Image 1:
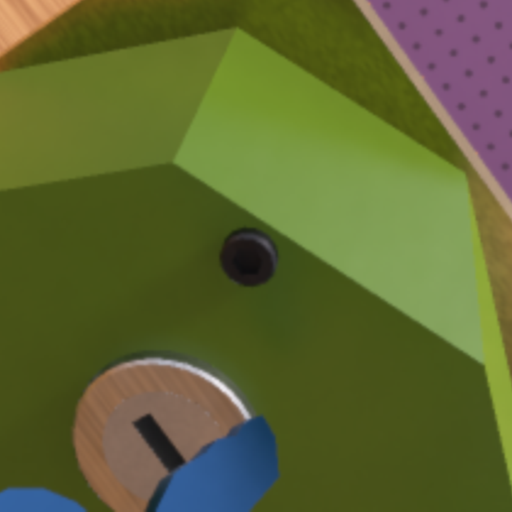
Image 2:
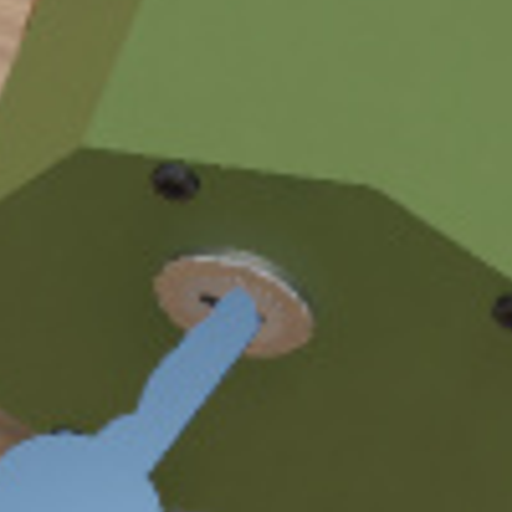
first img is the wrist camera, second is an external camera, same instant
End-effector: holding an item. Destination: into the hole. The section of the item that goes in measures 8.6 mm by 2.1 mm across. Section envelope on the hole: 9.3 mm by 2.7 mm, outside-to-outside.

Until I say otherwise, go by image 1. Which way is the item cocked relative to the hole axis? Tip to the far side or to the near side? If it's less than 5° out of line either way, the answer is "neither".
neither
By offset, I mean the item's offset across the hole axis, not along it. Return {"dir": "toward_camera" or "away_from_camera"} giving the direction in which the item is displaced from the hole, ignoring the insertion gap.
{"dir": "toward_camera"}
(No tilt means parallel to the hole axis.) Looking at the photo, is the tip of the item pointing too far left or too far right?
It's pointing too far right.
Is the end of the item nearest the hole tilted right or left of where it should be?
right
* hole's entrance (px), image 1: [164, 449]
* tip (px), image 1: [261, 429]
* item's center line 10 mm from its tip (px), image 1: [218, 473]
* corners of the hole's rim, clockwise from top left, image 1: [131, 422], [149, 412], [197, 475], [178, 485]
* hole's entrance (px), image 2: [232, 309]
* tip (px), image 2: [244, 294]
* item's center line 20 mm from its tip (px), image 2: [157, 407]
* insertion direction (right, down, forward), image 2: [0.40, -0.77, 0.49]
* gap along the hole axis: 7 mm
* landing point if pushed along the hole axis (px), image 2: [259, 256]
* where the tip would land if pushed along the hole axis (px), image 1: [268, 394]
